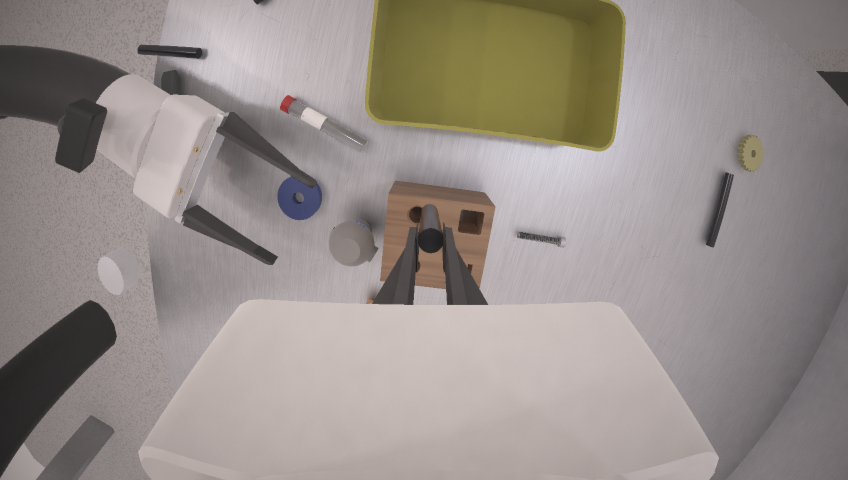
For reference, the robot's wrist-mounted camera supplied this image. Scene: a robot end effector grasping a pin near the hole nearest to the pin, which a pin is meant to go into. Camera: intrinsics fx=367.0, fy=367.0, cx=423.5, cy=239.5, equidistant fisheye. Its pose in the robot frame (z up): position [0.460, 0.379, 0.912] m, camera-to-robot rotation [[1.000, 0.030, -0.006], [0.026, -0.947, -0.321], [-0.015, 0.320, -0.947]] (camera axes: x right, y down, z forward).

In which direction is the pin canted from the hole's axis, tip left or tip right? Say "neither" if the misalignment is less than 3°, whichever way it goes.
neither
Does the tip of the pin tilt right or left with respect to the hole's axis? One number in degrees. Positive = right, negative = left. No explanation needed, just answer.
0
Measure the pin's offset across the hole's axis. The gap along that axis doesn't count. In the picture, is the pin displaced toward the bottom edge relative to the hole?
No
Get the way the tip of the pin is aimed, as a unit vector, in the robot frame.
[0.00, -0.11, -0.99]
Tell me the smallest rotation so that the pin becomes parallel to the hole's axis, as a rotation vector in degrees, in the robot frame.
[6, 0, 0]
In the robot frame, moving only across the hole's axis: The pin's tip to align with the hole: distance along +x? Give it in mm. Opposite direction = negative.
-8.2
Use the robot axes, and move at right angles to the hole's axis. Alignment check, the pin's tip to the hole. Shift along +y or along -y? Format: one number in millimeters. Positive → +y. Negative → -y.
-9.9
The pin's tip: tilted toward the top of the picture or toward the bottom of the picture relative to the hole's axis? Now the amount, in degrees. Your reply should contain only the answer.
down, 6°
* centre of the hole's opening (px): (417, 215)
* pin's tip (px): (429, 212)
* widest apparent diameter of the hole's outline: 17 px
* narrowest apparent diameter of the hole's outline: 16 px
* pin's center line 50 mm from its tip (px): (430, 227)
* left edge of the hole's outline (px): (408, 215)
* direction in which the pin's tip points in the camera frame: [0.01, -0.22, 0.98]
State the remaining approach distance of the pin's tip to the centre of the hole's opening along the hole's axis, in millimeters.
Unclear from nearly end-on: probably 12 to 39 mm. A side view would settle it.
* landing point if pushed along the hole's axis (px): (429, 201)
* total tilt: 6°
